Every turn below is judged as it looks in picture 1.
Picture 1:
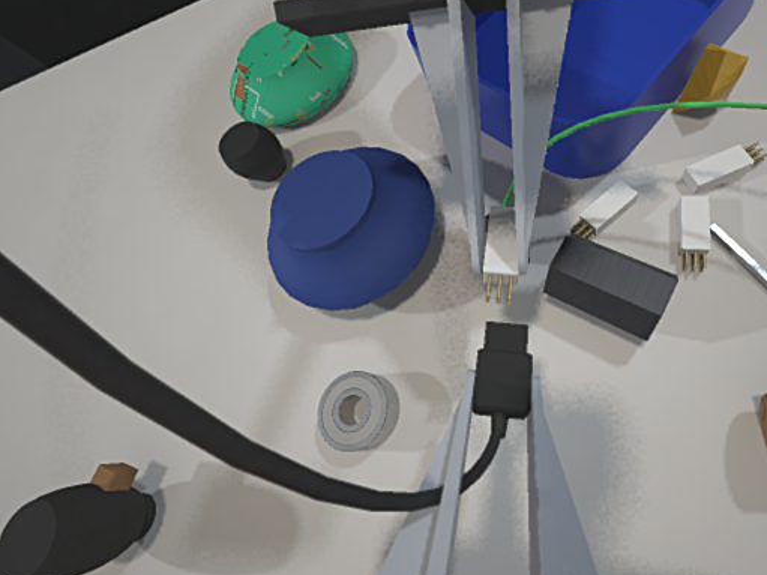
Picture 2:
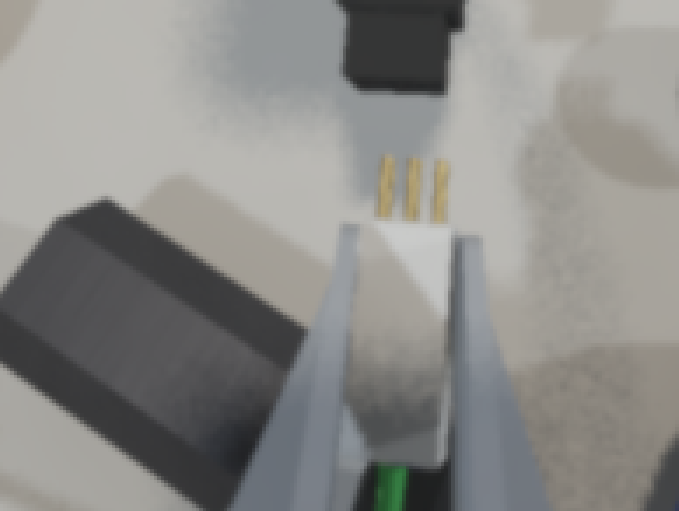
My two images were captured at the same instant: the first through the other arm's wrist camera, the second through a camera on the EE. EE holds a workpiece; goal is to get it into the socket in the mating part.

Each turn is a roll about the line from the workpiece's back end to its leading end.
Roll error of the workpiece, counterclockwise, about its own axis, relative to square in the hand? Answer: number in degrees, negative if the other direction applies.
-10.6
